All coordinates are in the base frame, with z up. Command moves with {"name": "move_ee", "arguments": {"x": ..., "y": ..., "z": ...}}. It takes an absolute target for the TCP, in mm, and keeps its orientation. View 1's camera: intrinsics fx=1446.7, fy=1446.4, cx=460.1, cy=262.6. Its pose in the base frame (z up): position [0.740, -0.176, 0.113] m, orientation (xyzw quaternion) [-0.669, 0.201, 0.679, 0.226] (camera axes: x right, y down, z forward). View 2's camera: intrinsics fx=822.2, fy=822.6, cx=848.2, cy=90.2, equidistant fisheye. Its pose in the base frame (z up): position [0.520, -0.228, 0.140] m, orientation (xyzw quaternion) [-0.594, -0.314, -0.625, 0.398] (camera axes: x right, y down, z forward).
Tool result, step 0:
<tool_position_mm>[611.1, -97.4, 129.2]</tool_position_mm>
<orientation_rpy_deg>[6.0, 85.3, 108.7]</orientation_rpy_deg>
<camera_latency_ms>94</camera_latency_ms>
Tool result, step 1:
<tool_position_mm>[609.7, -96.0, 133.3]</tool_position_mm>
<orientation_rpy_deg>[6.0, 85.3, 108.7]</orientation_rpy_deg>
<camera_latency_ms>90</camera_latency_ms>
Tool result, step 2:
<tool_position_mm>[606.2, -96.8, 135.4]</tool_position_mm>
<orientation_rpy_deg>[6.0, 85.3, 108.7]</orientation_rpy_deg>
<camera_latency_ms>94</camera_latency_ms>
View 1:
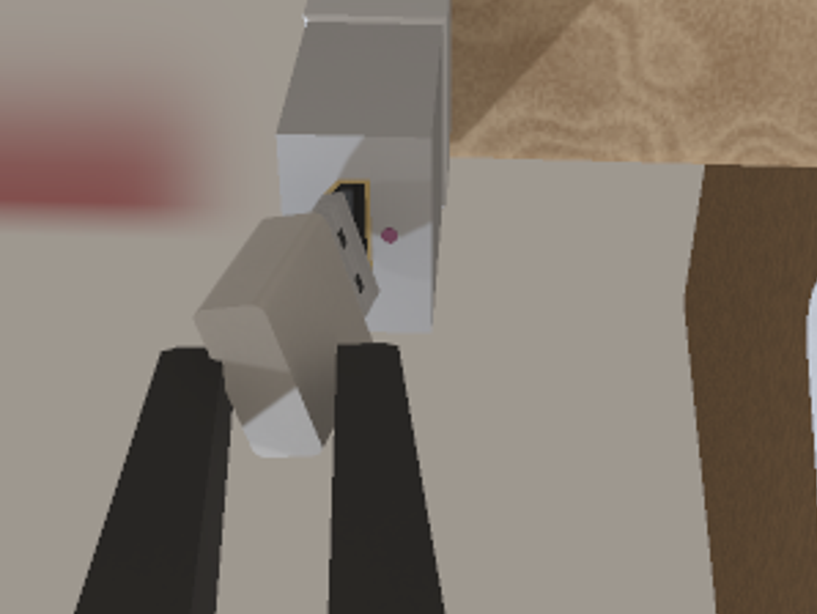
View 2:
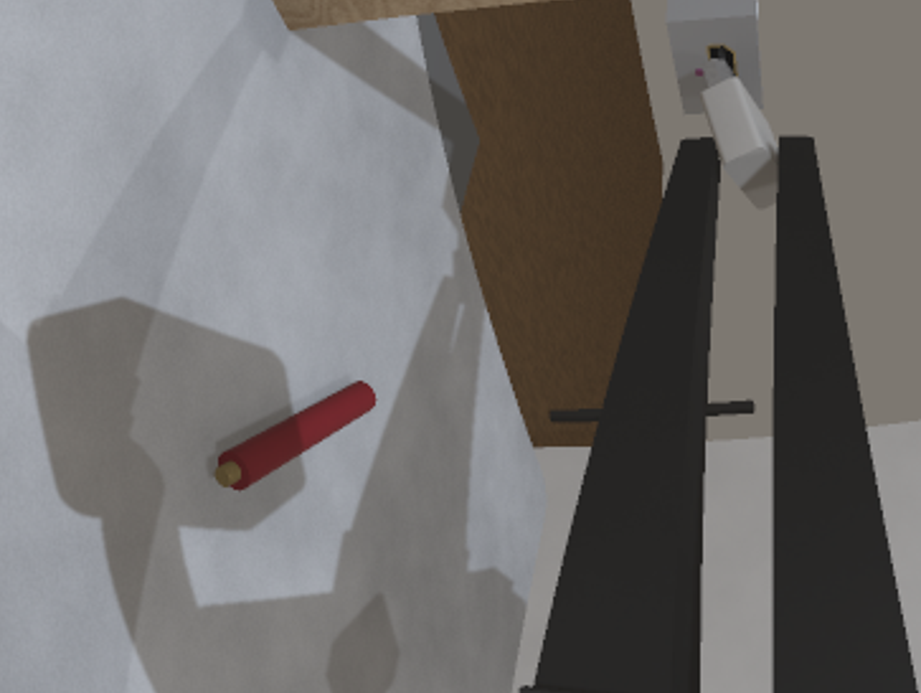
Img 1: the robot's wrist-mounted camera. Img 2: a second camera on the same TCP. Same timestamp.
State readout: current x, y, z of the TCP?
[606.2, -96.8, 135.4]
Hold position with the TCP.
{"name": "move_ee", "arguments": {"x": 606.2, "y": -96.8, "z": 135.4}}
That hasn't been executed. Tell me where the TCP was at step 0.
[611.1, -97.4, 129.2]
